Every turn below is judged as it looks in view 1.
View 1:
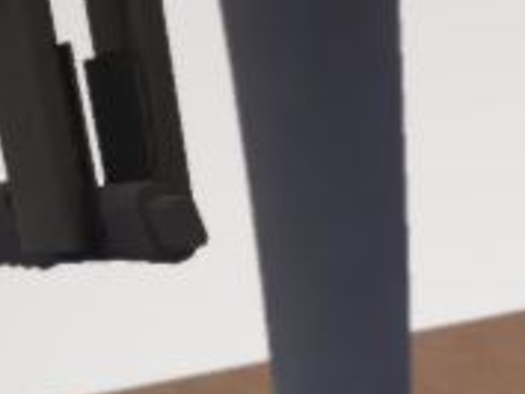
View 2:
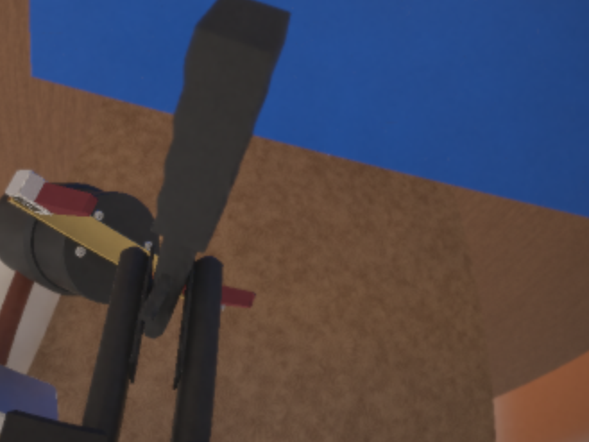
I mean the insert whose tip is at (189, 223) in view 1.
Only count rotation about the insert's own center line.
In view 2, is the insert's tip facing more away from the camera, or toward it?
away

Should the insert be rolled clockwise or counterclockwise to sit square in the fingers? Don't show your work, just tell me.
clockwise

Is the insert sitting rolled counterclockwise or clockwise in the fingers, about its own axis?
counterclockwise
